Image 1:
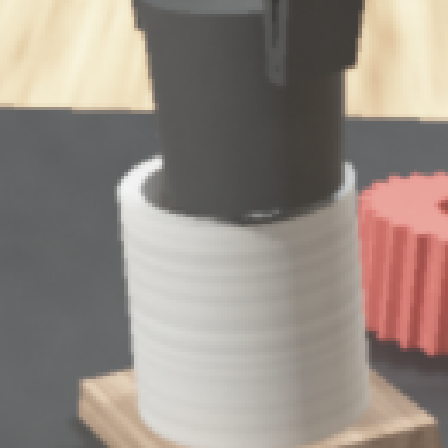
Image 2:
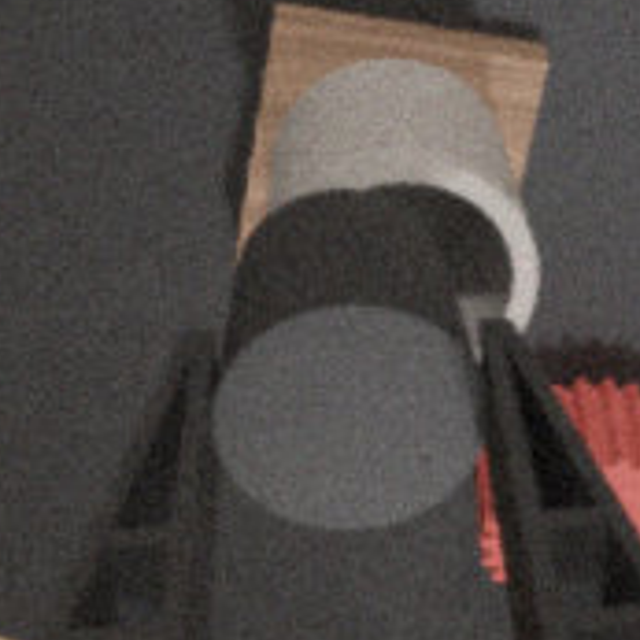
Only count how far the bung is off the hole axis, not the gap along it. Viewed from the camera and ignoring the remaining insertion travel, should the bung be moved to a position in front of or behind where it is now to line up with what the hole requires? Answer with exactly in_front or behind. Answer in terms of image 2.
behind

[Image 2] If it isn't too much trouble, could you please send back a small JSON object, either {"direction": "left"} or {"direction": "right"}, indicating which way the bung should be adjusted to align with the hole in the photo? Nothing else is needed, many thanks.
{"direction": "right"}

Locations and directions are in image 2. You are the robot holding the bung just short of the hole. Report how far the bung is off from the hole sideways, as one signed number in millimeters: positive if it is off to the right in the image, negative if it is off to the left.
-6.1 mm
